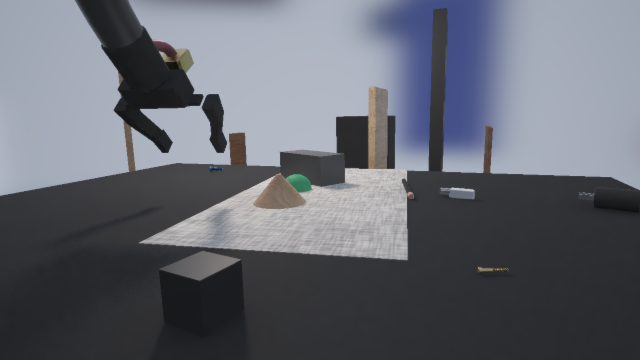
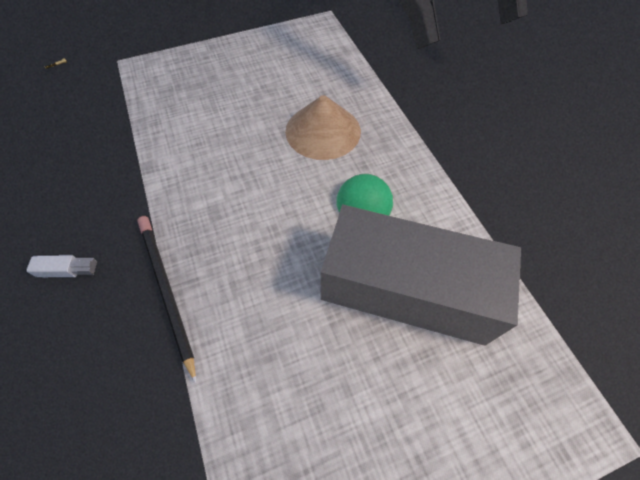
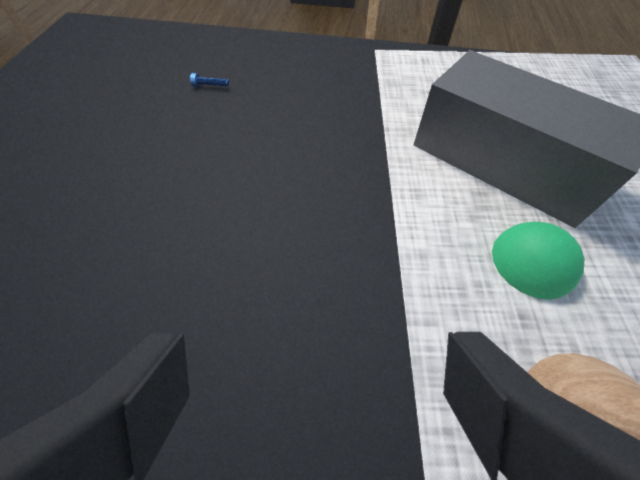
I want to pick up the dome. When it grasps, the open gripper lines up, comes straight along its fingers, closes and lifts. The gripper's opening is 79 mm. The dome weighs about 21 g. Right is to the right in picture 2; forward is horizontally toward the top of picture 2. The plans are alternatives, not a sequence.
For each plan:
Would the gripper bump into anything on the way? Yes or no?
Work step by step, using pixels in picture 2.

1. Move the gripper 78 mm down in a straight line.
Path of the gripper's tip: [472, 32] to [446, 103]
Height above the table: 78 mm to 0 mm
After 72 mm, a finger hits the table at [475, 88].
Answer: Yes

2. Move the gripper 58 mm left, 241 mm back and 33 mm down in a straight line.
Path of the gripper's tip: [472, 32] to [436, 309]
Height above the table: 78 mm to 45 mm
After 163 mm, a finger hits the block at [386, 215].
Answer: Yes

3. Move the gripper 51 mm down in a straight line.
Path of the gripper's tip: [472, 32] to [454, 81]
Height above the table: 78 mm to 27 mm
Nothing is in the way.
Answer: No
